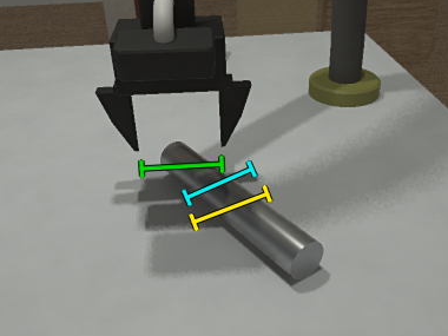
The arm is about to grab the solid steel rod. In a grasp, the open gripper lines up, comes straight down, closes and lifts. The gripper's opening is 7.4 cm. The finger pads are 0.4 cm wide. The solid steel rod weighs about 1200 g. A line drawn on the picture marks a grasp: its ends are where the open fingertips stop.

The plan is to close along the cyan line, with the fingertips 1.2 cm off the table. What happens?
It swings in the fingers, since they grip too far from its center of mass.
